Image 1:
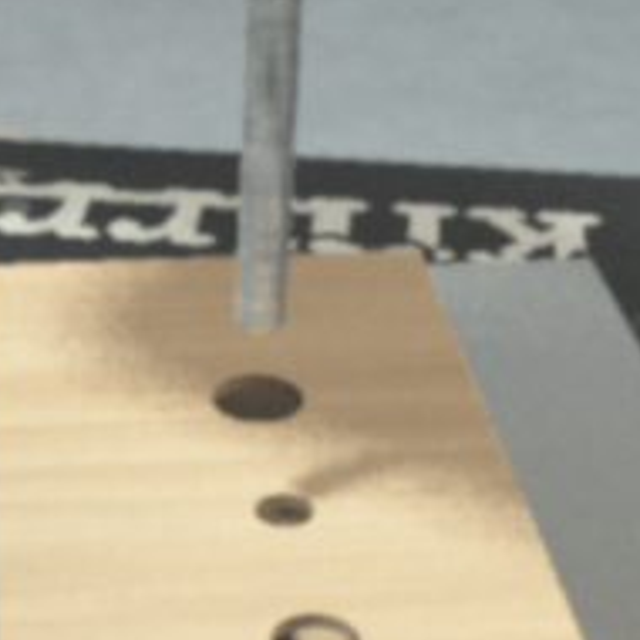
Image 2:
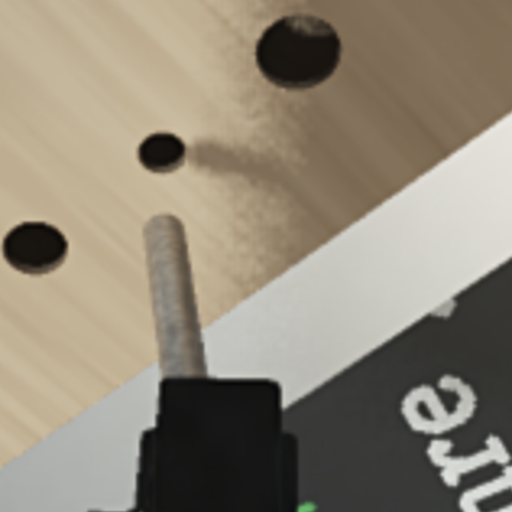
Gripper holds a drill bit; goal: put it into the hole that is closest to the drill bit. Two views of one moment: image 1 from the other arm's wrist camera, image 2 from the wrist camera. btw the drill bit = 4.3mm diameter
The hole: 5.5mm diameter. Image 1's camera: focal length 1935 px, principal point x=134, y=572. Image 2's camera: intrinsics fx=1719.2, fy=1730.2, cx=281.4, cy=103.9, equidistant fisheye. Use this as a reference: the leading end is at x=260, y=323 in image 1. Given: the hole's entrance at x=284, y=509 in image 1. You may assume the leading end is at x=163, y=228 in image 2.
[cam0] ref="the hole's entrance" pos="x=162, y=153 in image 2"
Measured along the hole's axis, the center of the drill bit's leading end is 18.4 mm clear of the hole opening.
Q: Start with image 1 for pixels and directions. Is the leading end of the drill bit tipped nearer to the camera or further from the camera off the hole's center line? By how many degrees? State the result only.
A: Nearer, 3 deg
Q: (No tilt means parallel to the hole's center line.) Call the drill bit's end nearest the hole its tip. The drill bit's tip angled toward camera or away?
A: toward
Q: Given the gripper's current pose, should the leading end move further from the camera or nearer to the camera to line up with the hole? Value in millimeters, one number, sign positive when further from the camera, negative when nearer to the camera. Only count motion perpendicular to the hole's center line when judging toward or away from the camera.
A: -1.3
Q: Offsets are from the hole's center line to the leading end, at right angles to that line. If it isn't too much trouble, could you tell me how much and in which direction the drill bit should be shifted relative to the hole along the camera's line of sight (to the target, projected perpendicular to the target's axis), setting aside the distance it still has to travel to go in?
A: 1.3 mm toward the camera
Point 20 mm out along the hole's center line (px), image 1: x=294, y=315
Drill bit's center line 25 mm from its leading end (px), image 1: x=273, y=37
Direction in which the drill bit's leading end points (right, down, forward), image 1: [-0.01, 0.83, 0.55]
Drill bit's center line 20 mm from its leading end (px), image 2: x=181, y=352
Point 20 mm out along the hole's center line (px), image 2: x=168, y=263
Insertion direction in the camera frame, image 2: [-0.09, -0.52, 0.85]
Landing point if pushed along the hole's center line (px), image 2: x=158, y=130
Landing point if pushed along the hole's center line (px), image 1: x=253, y=500
